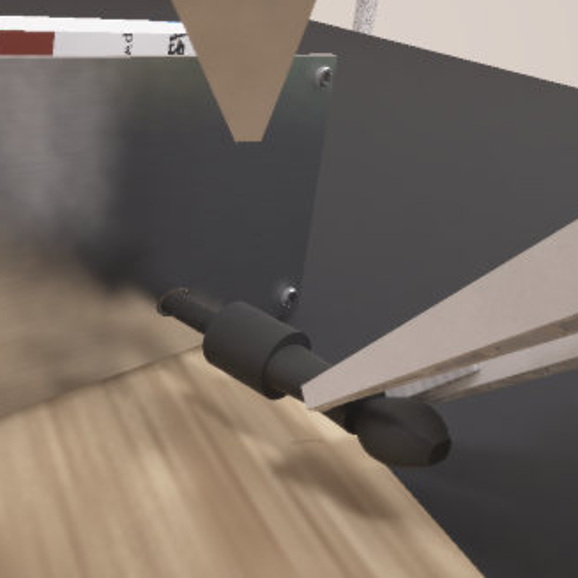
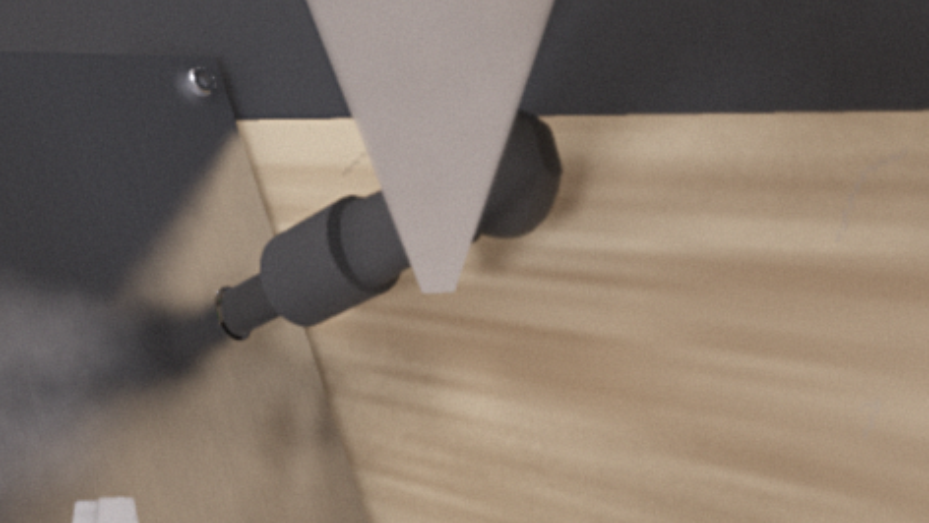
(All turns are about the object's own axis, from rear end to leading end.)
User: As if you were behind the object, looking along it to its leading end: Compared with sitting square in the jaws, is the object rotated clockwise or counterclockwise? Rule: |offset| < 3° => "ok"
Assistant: Counterclockwise
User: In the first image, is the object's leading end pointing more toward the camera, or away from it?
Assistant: Away
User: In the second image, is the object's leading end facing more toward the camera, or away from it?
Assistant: Away
